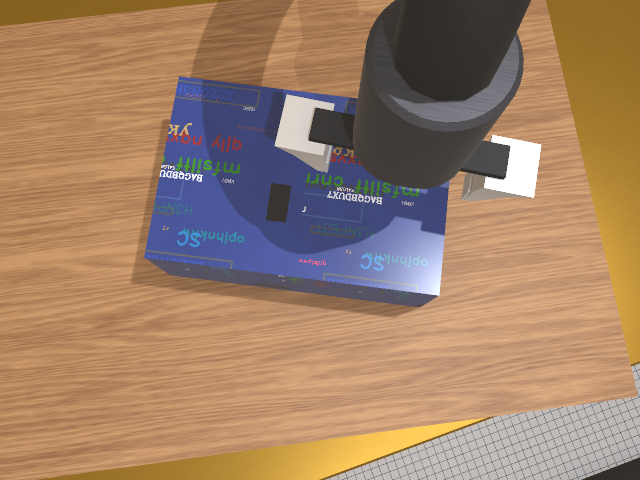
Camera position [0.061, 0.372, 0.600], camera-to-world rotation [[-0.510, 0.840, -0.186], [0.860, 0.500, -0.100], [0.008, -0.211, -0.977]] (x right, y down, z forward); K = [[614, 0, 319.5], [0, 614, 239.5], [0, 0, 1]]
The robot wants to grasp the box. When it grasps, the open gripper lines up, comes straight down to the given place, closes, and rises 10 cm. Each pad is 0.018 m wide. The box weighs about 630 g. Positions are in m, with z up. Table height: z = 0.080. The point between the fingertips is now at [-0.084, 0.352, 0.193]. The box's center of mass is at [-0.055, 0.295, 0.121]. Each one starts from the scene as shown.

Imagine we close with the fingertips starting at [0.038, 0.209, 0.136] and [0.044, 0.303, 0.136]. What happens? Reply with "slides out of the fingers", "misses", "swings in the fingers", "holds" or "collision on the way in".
slides out of the fingers

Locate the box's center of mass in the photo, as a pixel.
[305, 197]

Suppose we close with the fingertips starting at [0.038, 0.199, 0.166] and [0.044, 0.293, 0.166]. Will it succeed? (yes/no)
no

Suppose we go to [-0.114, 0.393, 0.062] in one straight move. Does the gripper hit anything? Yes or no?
Yes
